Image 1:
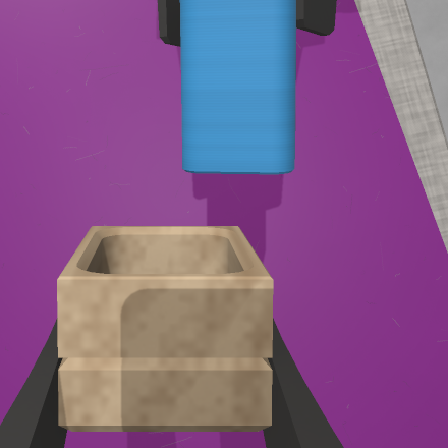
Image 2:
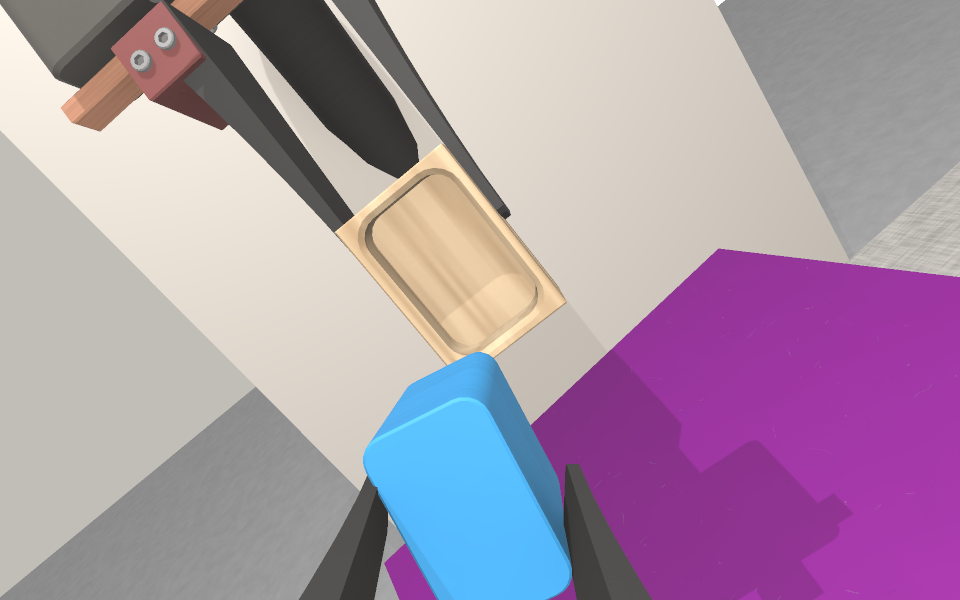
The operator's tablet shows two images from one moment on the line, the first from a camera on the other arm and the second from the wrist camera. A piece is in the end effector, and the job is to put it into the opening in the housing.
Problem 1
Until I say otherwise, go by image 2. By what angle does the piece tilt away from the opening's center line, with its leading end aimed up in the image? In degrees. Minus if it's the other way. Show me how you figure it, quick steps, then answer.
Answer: Leading end at (481,441)
30 mm back along its center line: (471,496)
If it were straight, that would be at (477,508)
The difference has a component of 11.8 px up in the image
At about 5.24 px/mm, that's 11.8 / 5.24 = 2.3 mm
Its rear end leans asin(2.3 / 30) = 4° that way, so its leading end points down in the image
Answer: -4
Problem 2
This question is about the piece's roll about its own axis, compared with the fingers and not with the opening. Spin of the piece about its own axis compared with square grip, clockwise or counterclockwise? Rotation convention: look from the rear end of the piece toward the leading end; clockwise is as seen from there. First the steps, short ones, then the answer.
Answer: Across its leading end, its midline runs from (437,463) to (525,420)
Square in the fingers, that would run from (431,440) to (531,442)
So it's rolled about 28° counterclockwise
Answer: counterclockwise
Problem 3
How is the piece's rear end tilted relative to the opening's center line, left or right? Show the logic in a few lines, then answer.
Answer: Leading end at (481,441)
30 mm back along its center line: (471,496)
If it were straight, that would be at (477,508)
The difference has a component of 6.2 px left
At about 5.68 px/mm, that's 6.2 / 5.68 = 1.1 mm
Its rear end leans asin(1.1 / 30) = 2° that way, so its leading end points right
Answer: left
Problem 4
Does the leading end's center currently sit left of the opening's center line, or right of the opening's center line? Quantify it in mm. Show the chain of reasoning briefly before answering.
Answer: Leading end at (481,441), opening at (451,267)
Gap along the axis ≈ 13.1 mm
Pushed straight in, it lands at (482,420)
Its miss has a component of 30.0 px right
Scale that way ≈ 4.29 px/mm
Offset = 30.0 / 4.29 = 7.0 mm
Answer: right, 7.0 mm
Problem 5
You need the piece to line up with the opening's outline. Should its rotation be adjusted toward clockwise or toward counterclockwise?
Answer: It should be adjusted toward counterclockwise.
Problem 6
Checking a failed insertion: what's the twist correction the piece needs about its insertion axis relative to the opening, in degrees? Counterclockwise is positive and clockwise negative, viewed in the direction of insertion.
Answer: 11°
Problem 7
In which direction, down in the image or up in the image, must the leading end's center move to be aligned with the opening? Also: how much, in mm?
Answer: up, 36.6 mm
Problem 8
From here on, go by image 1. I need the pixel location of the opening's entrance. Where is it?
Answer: (165,246)
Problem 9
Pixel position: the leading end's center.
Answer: (243,160)
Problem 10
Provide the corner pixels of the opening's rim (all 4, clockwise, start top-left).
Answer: (104,228), (226,228), (249,272), (80,272)
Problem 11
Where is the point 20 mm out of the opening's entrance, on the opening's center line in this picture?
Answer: (165,133)
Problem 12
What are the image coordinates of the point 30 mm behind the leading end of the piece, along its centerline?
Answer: (242,23)
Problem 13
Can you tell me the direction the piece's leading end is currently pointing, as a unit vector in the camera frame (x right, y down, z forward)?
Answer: [0.02, 0.99, 0.15]
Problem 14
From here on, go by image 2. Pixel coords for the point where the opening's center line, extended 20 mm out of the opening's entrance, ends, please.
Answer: (445,282)
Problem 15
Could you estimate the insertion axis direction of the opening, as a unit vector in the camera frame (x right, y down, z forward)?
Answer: [0.02, -0.20, 0.98]
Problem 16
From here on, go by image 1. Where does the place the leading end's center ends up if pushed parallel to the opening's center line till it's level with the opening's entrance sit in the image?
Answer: (242,218)
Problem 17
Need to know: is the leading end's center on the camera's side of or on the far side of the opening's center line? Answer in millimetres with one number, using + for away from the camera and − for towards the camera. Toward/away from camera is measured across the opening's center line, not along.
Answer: 33.9
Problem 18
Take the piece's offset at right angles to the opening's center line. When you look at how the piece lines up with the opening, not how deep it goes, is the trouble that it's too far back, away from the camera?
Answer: Yes
